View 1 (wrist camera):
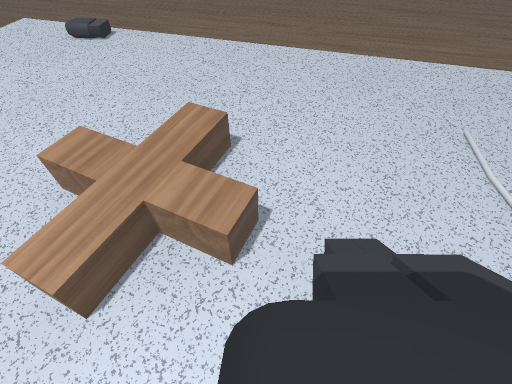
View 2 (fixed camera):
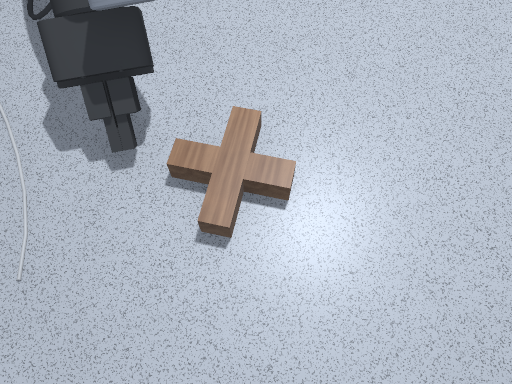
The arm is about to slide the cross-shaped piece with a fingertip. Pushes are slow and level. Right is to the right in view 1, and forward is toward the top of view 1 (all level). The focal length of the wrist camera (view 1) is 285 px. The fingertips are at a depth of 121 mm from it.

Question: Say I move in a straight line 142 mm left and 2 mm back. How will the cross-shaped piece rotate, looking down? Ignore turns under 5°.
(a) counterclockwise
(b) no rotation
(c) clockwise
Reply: c
